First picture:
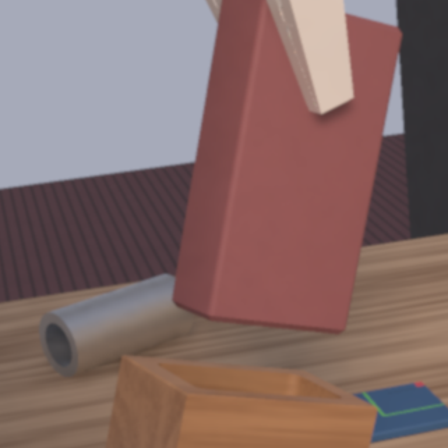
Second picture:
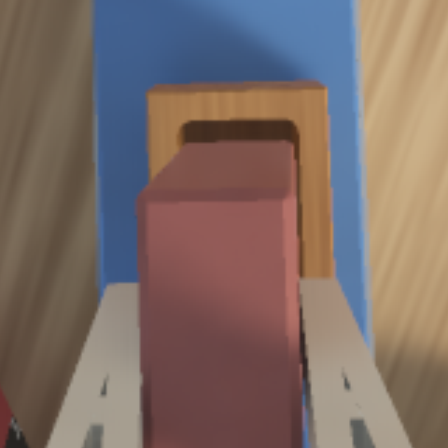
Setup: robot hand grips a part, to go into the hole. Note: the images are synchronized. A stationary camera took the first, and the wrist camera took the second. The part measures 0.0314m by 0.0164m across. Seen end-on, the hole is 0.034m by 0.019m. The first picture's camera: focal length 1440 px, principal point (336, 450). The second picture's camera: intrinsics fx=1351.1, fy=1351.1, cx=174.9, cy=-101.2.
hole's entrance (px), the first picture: (250, 380)
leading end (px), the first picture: (258, 320)
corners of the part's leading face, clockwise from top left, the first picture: (176, 306), (301, 320), (338, 334), (211, 321)
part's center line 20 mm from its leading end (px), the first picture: (276, 219)
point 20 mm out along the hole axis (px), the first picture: (270, 282)
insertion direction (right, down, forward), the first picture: [-0.21, 0.95, 0.23]
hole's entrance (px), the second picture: (240, 230)
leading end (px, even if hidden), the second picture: (241, 250)
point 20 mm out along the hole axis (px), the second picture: (241, 252)
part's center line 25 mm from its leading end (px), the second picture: (233, 282)
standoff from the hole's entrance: 12 mm
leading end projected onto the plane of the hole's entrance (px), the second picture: (241, 237)
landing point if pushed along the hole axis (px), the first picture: (246, 380)

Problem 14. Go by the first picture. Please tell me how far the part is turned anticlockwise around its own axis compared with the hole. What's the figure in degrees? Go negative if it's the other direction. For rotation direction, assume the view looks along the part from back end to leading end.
0

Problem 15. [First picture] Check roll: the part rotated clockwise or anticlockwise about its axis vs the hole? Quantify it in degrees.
0°

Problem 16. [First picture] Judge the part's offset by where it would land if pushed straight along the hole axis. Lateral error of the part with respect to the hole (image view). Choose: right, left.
Left

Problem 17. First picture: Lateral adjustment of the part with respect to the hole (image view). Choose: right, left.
Right

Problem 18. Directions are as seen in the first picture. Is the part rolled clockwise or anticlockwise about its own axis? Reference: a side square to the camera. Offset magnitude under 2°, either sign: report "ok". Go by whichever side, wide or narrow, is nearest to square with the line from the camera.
anticlockwise

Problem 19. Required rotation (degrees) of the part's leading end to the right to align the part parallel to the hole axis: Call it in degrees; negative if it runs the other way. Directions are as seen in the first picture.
-1

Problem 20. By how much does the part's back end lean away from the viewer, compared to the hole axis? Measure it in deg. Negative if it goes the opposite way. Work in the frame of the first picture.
+2

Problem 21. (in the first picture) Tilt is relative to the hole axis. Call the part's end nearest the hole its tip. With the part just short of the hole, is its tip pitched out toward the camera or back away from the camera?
Out toward the camera
